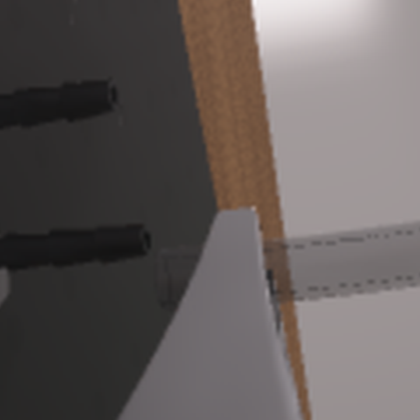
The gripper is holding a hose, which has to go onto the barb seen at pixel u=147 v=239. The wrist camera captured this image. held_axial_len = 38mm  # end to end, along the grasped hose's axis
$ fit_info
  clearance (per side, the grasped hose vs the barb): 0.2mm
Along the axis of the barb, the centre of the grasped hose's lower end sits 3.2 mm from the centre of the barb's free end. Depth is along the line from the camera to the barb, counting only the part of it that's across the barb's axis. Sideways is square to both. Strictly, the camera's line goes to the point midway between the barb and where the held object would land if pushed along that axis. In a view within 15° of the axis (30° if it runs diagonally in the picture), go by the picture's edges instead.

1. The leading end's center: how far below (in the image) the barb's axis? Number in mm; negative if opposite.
5.9
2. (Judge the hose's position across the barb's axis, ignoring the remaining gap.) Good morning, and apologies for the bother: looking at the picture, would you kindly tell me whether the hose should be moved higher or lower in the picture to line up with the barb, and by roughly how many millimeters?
Higher, by 5.9 mm
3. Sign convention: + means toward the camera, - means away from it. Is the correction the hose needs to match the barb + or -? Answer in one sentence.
The correction is -.
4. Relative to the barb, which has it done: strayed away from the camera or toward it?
toward
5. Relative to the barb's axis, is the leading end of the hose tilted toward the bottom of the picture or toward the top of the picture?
Up
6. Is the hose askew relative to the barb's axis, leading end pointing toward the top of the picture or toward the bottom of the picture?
Up
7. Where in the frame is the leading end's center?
(162, 280)
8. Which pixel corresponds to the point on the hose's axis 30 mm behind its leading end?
(385, 257)
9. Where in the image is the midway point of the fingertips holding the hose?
(247, 248)
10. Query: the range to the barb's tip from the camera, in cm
13.3 cm
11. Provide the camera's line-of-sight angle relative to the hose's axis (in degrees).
75 deg
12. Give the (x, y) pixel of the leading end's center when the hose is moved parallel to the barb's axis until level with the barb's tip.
(139, 282)
